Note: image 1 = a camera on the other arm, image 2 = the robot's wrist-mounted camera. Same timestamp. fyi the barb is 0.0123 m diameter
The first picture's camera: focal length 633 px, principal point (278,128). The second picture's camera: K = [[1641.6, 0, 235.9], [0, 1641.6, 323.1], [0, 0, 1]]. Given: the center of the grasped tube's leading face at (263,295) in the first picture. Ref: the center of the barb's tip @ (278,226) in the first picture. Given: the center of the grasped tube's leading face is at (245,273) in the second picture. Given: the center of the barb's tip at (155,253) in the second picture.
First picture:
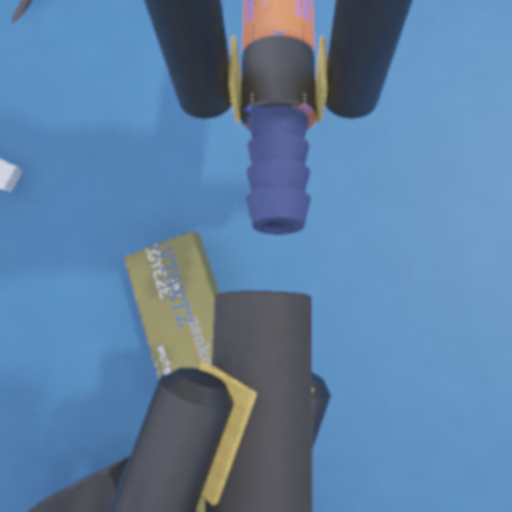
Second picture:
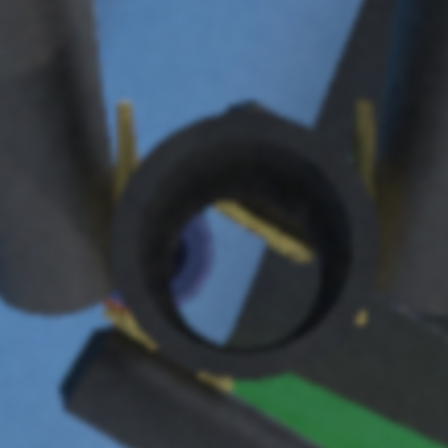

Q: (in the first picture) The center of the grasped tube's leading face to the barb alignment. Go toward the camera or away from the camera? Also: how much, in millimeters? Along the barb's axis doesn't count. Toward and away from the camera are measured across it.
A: 6.3 mm away
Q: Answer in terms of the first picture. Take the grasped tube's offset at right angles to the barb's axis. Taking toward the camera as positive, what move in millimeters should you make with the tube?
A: -6.3 mm
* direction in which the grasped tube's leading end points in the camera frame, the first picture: [0.01, -0.94, 0.34]
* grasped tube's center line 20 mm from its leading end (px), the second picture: (245,263)
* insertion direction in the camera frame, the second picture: [-0.12, -0.08, 0.99]
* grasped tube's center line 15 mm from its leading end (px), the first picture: (261,394)
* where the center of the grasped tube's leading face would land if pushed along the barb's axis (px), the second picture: (226,265)
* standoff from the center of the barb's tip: 14.1 mm
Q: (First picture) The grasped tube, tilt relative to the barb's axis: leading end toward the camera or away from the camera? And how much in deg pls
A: 9 degrees toward
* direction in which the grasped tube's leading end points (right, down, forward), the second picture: [0.01, 0.01, 1.00]
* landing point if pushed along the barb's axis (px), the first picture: (264,213)
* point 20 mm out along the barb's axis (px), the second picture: (172,263)
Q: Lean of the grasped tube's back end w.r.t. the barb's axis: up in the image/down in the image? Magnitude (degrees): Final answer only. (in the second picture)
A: 5 degrees up
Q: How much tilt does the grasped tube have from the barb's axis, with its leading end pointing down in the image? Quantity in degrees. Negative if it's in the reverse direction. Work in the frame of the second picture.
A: 5
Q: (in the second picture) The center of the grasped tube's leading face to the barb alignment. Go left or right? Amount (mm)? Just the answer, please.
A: 6.7 mm left
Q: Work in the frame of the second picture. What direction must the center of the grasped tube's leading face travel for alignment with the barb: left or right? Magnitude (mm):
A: 6.7 mm left
